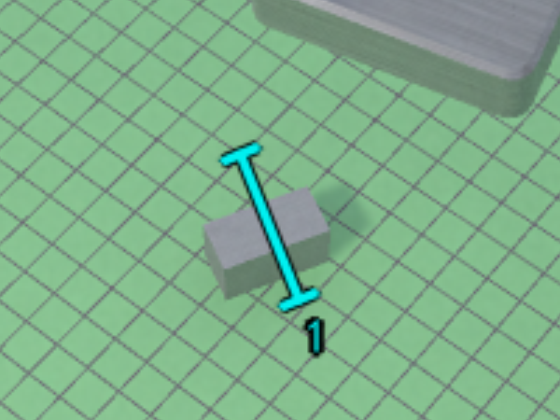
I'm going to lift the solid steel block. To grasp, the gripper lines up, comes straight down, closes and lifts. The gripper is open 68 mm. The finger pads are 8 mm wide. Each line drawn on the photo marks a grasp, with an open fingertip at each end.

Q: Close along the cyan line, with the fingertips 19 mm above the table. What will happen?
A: It's held firmly, and lifts cleanly.
